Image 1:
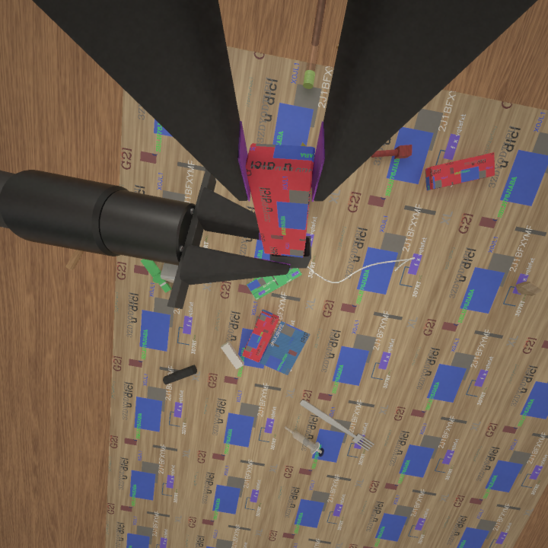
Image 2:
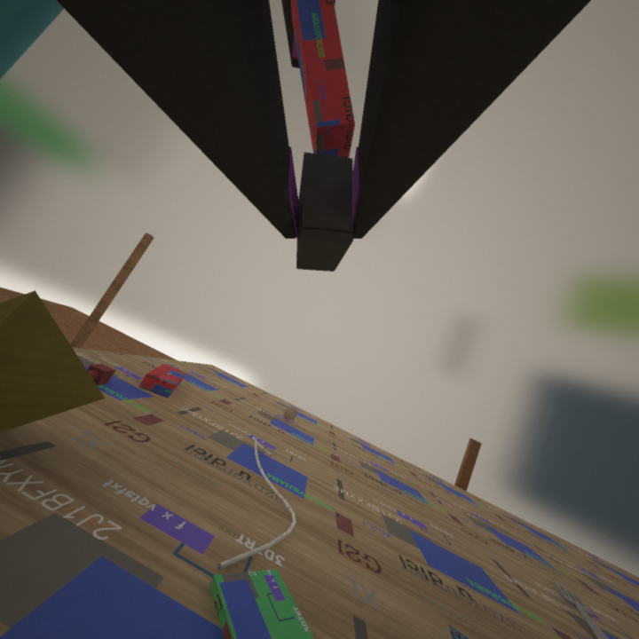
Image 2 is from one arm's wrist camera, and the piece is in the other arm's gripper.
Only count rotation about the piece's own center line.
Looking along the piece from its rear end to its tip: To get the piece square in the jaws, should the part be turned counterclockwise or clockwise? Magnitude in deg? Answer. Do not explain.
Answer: 8° counterclockwise
